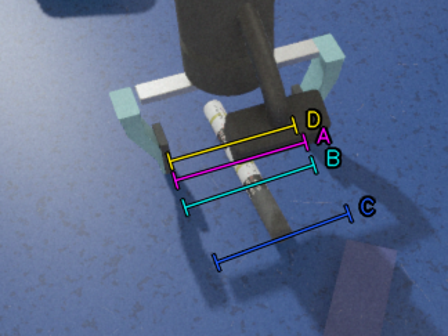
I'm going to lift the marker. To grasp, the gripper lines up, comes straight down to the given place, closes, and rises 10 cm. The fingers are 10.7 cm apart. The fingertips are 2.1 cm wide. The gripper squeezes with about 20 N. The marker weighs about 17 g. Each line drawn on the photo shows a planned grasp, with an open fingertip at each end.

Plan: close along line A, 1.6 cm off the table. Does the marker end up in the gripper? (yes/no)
no
